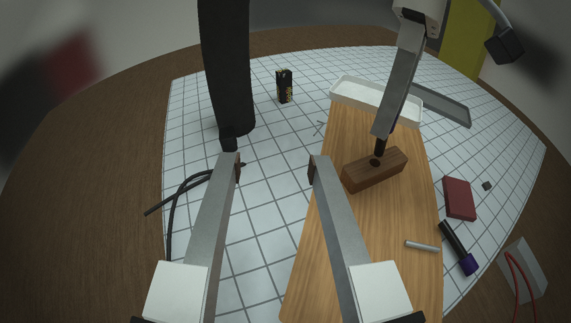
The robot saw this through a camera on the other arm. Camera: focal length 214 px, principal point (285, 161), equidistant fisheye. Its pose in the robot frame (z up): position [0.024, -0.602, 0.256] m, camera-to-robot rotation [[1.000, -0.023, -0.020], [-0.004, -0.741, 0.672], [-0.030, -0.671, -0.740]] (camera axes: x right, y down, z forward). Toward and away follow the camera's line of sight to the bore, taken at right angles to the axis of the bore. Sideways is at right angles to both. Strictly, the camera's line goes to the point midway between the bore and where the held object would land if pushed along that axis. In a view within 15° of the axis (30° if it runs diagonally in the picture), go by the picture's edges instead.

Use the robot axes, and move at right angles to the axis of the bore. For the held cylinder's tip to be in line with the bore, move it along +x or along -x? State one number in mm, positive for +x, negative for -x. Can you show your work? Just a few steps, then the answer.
Move right ≈ 0.3 mm, along [0.84, -0.54, 0.00]
Move farther from the camera ≈ -2.8 mm, along [0.54, 0.84, 0.00]
x: 0.3 × 0.84 + -2.8 × 0.54 = -1.3 mm
So: -1.3
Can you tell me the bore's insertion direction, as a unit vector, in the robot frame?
[0.00, 0.00, -1.00]
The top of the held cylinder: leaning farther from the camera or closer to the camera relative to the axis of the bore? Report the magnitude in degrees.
20° closer
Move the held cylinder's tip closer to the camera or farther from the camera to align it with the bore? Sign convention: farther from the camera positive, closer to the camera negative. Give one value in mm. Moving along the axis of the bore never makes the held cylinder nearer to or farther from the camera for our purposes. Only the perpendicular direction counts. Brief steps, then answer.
Tip at (378, 152), bore at (374, 162)
Gap along the axis ≈ 18.7 mm
Pushed straight in, it lands at (375, 161)
Its miss has a component of 1.3 px farther from the camera
Scale that way ≈ 0.46 px/mm
Offset = 1.3 / 0.46 = 2.8 mm
So: -2.8
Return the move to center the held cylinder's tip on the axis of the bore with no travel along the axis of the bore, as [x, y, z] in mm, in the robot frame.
[-1.3, -2.5, 0.0]
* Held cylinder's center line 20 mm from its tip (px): (380, 145)
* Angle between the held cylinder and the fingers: 39°
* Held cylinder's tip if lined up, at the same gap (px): (378, 153)
